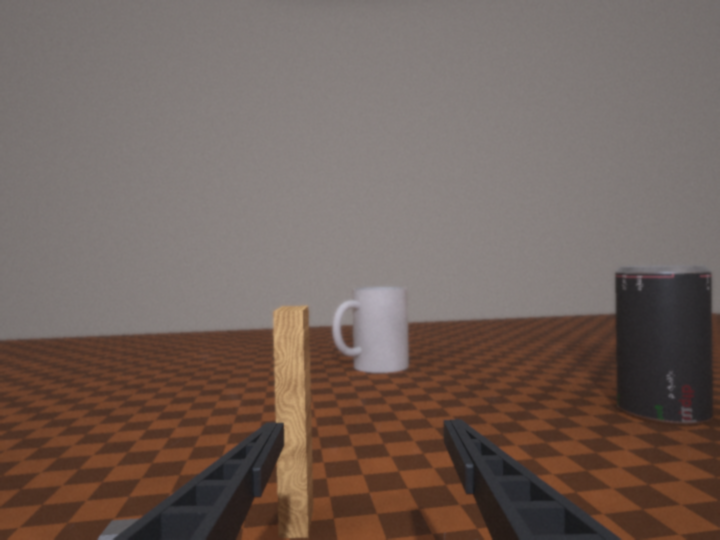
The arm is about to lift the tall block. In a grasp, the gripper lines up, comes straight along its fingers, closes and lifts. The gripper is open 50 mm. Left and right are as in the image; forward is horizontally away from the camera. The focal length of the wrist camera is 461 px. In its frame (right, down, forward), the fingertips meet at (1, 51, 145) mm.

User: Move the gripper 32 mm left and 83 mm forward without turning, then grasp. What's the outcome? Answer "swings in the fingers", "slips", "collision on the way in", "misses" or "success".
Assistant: success

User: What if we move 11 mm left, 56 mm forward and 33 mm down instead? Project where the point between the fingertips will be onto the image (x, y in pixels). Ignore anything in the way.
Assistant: (338, 460)

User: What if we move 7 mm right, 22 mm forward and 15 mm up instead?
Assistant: (381, 367)

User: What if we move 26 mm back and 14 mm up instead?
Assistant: (363, 415)

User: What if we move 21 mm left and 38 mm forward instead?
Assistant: (309, 398)

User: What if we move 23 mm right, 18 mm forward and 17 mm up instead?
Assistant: (427, 365)

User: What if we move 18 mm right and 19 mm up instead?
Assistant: (419, 371)

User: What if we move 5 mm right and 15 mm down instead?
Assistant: (382, 480)

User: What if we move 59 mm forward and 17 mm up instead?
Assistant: (361, 345)
